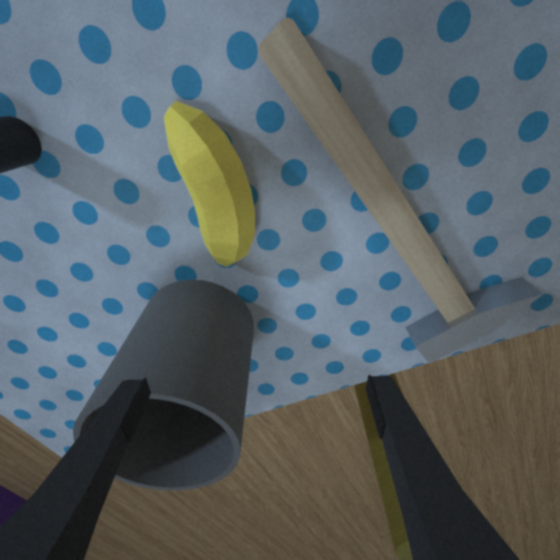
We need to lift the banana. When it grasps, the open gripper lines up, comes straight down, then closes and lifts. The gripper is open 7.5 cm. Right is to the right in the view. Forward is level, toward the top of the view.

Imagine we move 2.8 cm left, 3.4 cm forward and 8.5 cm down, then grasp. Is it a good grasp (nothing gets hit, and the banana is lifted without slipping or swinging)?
No

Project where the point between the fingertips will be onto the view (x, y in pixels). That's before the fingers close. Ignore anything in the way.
[211, 207]

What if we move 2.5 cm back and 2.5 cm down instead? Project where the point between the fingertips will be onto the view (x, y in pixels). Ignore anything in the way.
[262, 377]

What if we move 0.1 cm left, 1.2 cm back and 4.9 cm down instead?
[263, 322]
